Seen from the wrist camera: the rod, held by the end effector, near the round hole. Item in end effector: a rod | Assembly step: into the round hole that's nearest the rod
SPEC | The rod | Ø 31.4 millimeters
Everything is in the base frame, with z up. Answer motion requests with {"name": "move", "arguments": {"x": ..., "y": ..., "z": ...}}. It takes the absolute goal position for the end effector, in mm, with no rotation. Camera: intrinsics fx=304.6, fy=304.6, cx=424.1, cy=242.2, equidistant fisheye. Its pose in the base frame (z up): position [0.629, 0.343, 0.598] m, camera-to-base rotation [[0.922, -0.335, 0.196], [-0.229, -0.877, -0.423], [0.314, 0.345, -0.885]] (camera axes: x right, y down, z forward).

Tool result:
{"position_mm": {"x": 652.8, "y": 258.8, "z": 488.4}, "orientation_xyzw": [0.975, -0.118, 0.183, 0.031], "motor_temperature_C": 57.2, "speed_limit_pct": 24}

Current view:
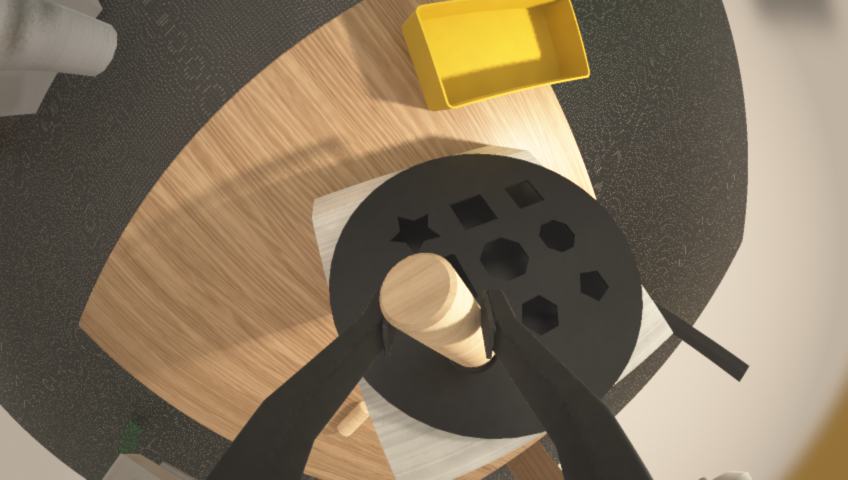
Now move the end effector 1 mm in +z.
{"name": "move", "arguments": {"x": 652.8, "y": 258.8, "z": 489.4}}

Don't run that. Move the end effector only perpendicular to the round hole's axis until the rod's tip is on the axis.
{"name": "move", "arguments": {"x": 654.3, "y": 258.8, "z": 488.4}}
